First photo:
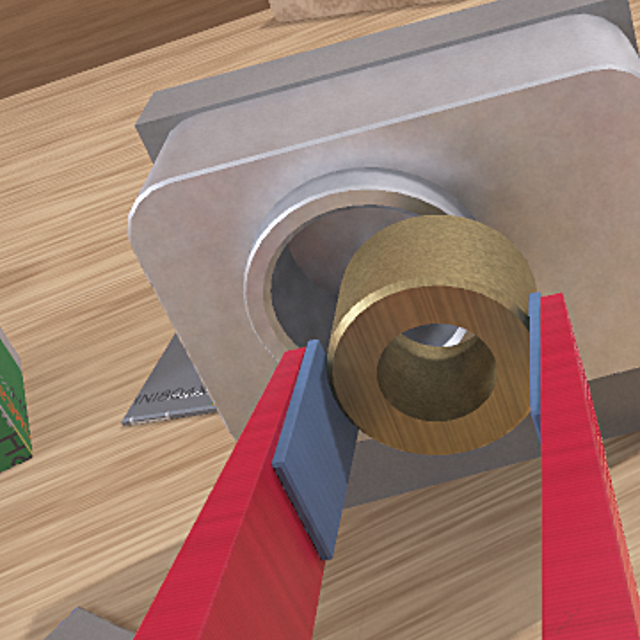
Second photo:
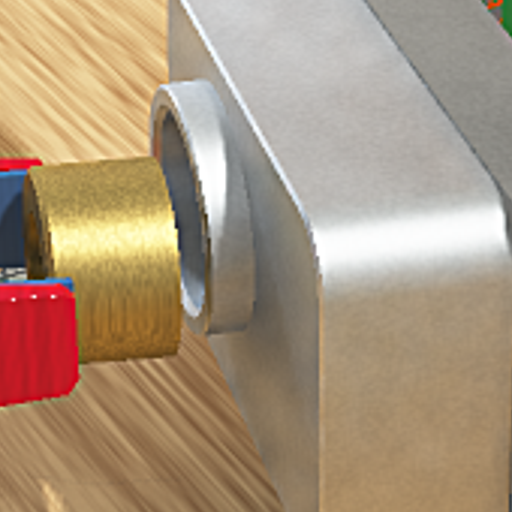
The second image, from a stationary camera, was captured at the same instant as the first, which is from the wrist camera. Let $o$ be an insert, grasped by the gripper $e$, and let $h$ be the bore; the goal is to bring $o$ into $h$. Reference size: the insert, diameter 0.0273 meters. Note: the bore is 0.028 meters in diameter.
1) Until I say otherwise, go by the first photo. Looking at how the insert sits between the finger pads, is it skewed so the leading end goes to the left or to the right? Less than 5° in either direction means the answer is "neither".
neither

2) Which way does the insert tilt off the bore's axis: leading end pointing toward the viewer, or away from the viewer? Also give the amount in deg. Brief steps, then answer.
If it were straight, the insert would be seen about 33° from end-on
It's seen about 32° from end-on
Its rear end leans 33 - 32 = 1° toward the viewer, so its leading end points away from the viewer
Answer: Away, 1°

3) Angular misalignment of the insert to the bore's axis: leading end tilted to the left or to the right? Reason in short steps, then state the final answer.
Leading end at (439, 302)
10 mm back along its center line: (438, 342)
If it were straight, that would be at (441, 343)
The difference has a component of 3.6 px to the left
At about 7.72 px/mm, that's 3.6 / 7.72 = 0.5 mm
Its rear end leans asin(0.5 / 10) = 3° that way, so its leading end points to the right
Answer: Right

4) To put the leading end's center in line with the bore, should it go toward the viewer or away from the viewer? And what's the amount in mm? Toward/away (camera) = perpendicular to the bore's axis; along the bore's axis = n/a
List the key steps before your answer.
The first photo: leading end at (439, 302), bore at (371, 297)
The second photo: leading end at (161, 256), bore at (177, 210)
Let g be the gap along the axis, d the offset away from the first photo's camera, and s the offset to the right in the first photo
s ≈ 9.5 mm
In the first photo it looks 0.2 mm out along the axis: 0.54 g + 0.84 d - 0.05 s = 0.2
In the second photo it looks 3.1 mm out along the axis: 0.98 g + 0.14 d - 0.12 s = 3.1
Solving: g = 4.6 mm, d = -2.2 mm
Answer: Away, 2.2 mm
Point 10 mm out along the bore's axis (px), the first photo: (369, 337)
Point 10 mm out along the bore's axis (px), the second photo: (106, 219)
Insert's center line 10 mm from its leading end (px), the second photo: (88, 262)
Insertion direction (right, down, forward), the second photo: [0.99, -0.13, 0.00]
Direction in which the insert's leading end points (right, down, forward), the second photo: [1.00, -0.08, -0.02]
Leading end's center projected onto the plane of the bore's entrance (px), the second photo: (195, 251)
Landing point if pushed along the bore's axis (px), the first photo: (438, 284)
